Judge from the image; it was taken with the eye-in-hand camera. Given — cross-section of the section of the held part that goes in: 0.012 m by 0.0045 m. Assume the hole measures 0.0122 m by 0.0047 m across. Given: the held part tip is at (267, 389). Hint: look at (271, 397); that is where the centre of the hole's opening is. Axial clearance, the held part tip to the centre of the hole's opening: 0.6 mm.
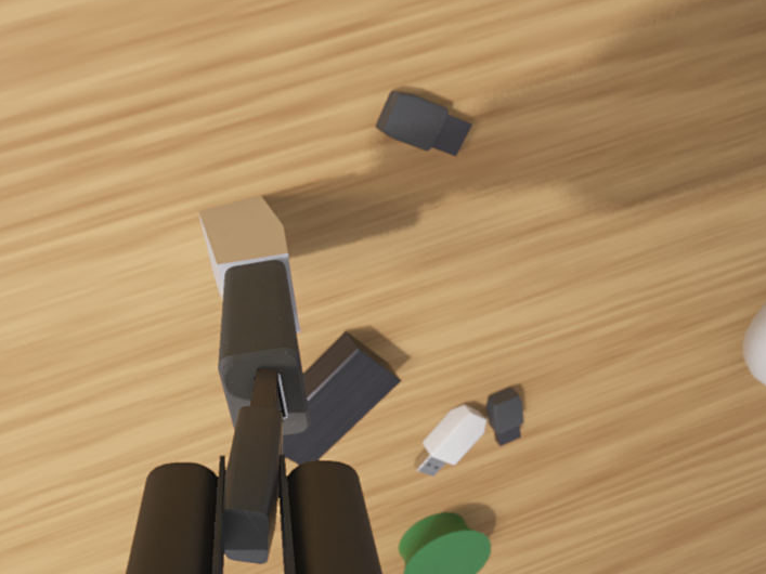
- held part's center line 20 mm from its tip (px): (255, 471)
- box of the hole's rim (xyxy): [254, 373, 286, 420]
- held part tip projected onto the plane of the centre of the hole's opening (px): (267, 387)
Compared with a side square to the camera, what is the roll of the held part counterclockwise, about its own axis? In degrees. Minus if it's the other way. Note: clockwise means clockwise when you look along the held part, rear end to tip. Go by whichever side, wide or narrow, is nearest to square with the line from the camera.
6
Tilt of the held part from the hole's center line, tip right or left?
right
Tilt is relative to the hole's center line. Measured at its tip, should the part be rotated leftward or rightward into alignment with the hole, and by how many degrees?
Leftward, 8°
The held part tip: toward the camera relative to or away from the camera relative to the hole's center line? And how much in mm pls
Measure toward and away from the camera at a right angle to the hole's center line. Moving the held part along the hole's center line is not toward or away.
toward, 2.7 mm
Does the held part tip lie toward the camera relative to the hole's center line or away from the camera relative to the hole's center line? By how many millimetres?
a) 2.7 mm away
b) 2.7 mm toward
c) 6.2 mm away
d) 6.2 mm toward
b
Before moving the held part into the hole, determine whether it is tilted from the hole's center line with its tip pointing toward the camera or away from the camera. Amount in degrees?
toward, 1°
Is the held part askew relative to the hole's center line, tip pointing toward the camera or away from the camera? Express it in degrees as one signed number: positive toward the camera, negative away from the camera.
1
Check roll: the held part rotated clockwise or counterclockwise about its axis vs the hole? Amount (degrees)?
clockwise, 10°
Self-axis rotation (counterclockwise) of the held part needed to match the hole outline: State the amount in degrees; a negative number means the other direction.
10
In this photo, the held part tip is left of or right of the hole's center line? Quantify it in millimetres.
left, 0.6 mm
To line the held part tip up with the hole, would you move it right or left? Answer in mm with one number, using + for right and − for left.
0.6
